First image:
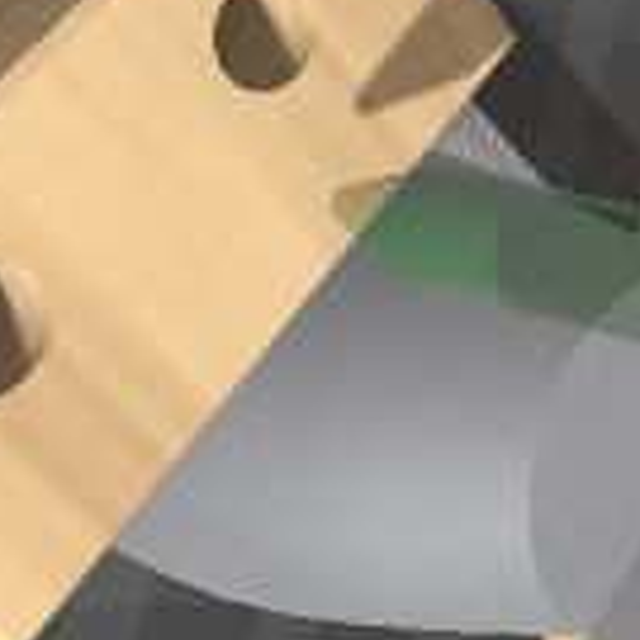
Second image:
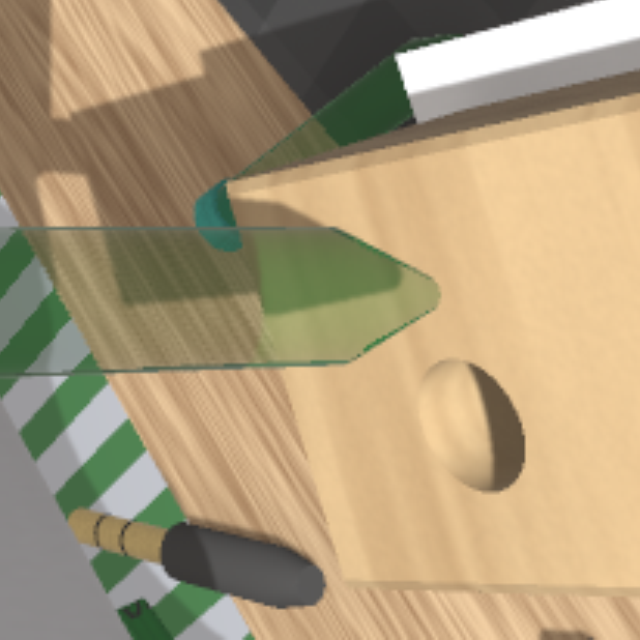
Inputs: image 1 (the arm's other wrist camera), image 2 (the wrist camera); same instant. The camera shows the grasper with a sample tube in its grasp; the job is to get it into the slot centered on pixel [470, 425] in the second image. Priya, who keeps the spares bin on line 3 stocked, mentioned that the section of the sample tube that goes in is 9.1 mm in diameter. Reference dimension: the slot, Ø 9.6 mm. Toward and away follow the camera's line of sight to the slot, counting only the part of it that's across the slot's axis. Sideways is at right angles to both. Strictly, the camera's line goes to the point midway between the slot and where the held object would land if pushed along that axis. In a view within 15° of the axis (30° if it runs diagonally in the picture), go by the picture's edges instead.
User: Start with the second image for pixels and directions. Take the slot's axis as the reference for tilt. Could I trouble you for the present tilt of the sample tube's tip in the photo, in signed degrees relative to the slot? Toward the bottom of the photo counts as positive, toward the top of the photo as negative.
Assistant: +15°
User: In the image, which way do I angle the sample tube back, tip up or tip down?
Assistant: Tip up
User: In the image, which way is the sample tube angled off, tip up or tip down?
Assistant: Tip down
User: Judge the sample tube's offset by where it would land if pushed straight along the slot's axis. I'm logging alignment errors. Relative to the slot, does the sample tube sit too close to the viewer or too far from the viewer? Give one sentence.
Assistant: It sits too close to the viewer.
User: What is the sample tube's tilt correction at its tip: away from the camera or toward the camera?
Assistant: The tip needs 3° away from the camera.
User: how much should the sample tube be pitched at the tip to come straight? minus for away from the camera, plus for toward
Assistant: -3°
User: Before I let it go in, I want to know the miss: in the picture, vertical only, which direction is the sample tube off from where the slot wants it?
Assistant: Up
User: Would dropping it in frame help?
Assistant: Yes
